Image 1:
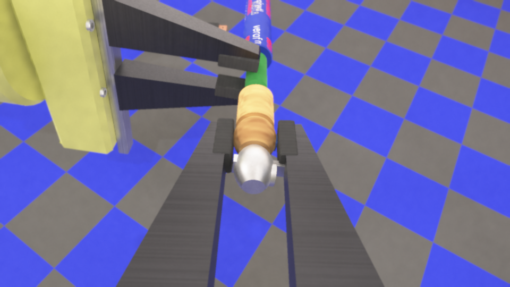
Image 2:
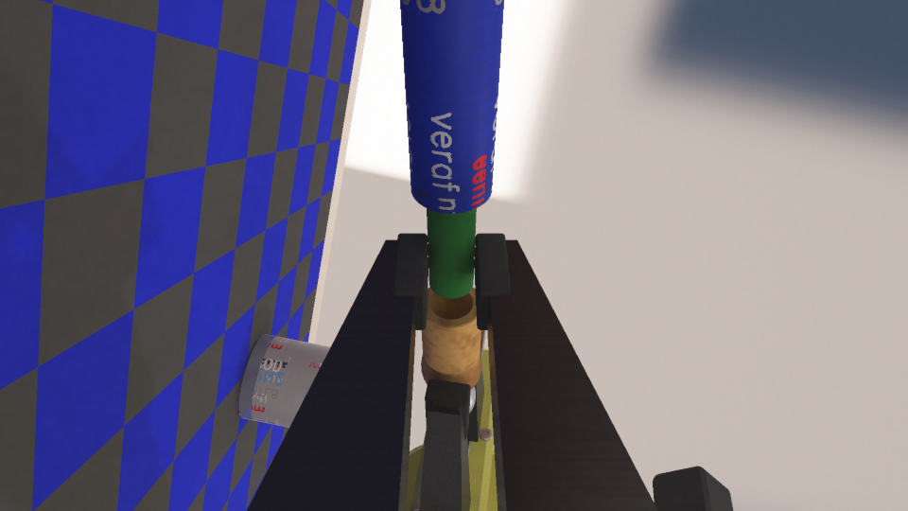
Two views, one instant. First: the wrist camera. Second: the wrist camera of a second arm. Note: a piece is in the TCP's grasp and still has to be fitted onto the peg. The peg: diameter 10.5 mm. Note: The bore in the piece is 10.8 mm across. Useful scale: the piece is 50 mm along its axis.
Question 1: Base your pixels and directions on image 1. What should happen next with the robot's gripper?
It's lined up and straight, so push it straight on.
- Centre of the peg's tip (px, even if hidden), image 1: (255,91)
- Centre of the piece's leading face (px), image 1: (255,98)
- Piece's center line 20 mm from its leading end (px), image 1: (255,128)
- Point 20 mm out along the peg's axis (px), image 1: (255,119)
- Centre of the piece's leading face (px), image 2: (451,302)
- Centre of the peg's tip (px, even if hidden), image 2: (451,287)
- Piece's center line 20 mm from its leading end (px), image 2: (451,351)
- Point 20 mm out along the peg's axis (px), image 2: (451,339)
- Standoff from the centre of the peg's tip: 5.4 mm
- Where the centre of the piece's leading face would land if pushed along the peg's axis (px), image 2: (451,287)
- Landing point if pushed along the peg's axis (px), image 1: (256,91)
